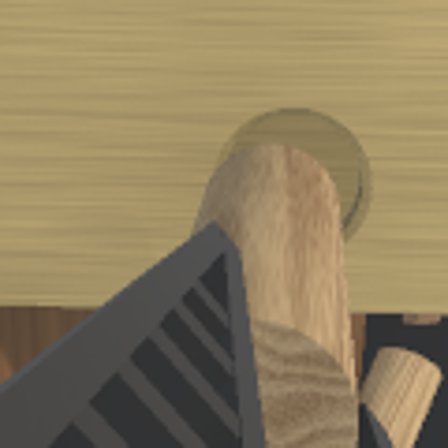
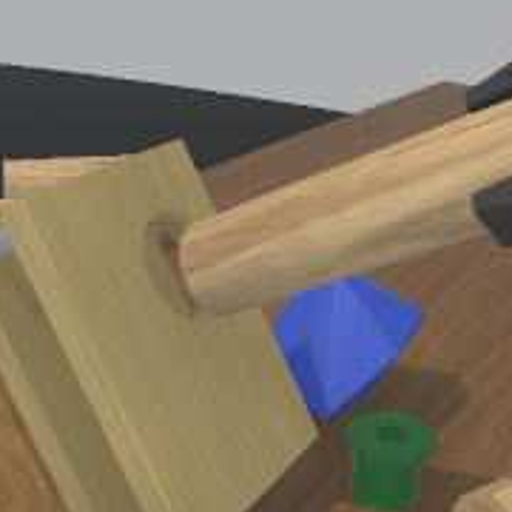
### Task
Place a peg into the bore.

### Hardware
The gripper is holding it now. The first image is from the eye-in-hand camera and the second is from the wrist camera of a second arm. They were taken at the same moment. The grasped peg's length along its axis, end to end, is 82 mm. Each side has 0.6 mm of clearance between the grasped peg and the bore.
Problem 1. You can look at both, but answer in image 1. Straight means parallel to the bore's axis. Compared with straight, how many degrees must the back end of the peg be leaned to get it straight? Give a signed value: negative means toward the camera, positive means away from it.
+2°

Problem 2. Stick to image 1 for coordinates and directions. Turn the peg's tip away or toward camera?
toward

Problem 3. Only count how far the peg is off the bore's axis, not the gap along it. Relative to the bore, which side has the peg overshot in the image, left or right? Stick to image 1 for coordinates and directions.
Left

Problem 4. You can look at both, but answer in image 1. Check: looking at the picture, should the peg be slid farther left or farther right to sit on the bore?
Farther right

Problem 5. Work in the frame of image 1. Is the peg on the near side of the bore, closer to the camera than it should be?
No

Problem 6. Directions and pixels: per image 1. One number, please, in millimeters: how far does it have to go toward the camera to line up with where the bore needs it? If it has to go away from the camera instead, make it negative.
+2.3 mm

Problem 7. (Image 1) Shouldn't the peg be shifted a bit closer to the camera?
Yes

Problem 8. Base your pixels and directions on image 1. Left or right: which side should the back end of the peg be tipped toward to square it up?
Right

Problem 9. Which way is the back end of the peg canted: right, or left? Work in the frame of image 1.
It's canted left.

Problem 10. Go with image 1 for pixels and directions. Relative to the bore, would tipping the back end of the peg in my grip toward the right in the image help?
Yes
